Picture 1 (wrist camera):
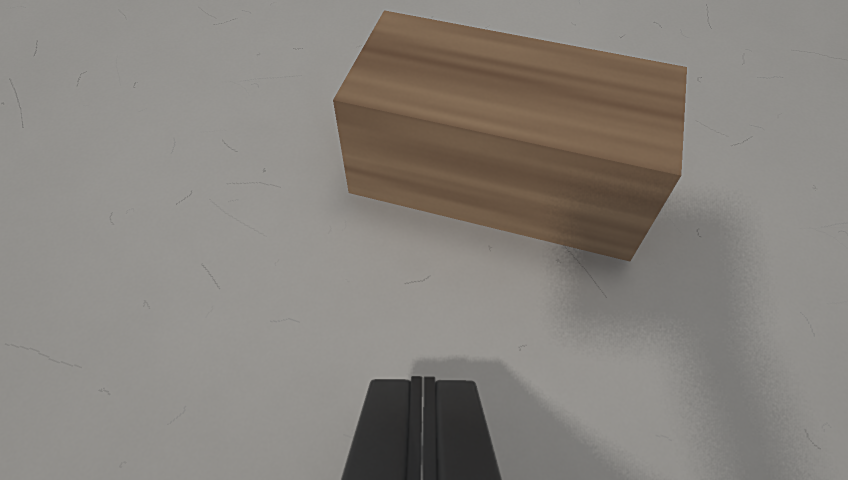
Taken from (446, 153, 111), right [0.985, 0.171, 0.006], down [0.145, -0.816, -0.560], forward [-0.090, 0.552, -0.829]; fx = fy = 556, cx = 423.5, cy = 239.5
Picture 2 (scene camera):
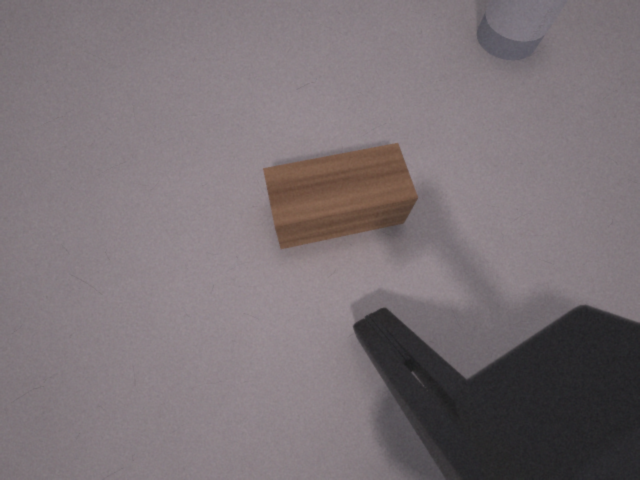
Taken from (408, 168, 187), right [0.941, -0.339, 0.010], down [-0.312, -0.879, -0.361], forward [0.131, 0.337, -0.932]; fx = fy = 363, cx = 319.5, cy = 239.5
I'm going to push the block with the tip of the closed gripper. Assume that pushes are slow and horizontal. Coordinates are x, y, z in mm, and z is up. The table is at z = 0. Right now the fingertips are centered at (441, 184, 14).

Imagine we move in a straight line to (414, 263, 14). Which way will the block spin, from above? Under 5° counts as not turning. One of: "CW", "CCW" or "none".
CW

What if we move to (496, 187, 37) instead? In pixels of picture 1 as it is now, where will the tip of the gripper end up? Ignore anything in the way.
(828, 387)
